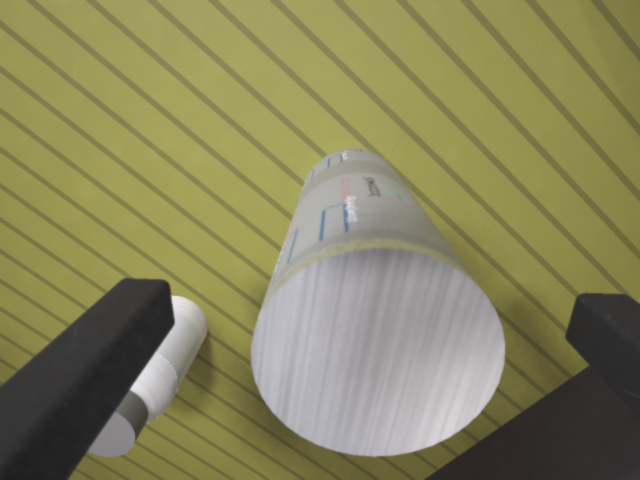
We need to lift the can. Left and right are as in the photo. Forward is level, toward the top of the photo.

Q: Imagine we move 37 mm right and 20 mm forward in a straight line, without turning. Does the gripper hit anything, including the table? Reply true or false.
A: true
